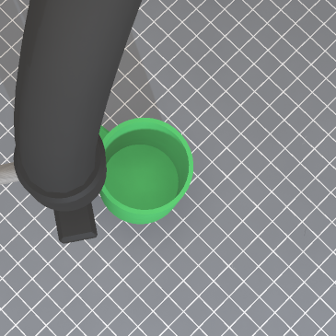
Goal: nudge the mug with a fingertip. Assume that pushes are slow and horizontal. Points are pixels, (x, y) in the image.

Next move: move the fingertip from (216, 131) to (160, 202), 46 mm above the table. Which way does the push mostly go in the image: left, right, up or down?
down

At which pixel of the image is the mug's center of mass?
(136, 171)

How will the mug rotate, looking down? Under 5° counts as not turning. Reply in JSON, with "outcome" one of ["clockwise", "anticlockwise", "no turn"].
{"outcome": "clockwise"}
